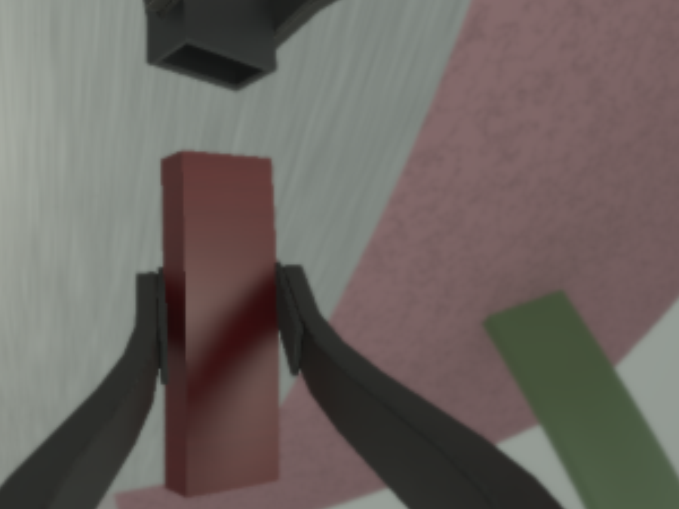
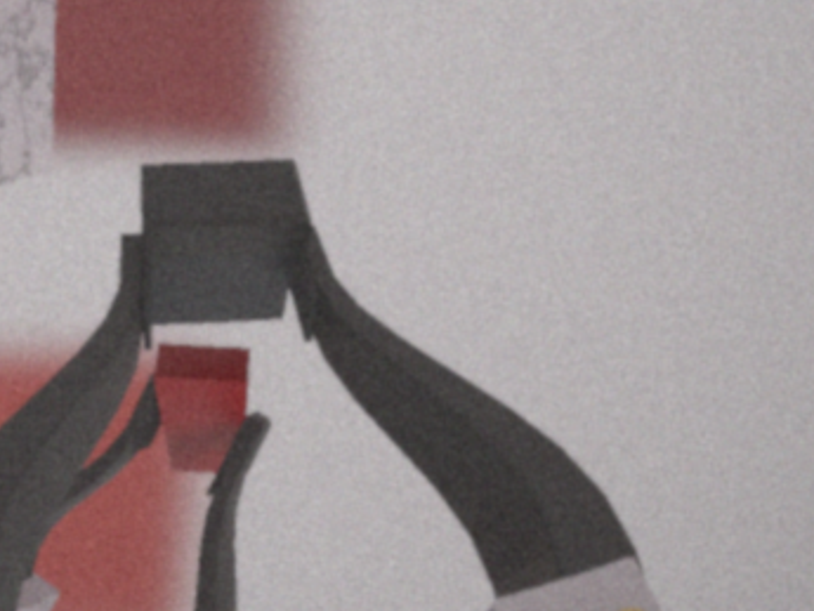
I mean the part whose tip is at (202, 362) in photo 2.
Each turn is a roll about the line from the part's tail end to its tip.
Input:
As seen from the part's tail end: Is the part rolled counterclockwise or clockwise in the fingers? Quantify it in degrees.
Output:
clockwise, 27°
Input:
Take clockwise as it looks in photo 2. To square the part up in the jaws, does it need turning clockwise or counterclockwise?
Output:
clockwise
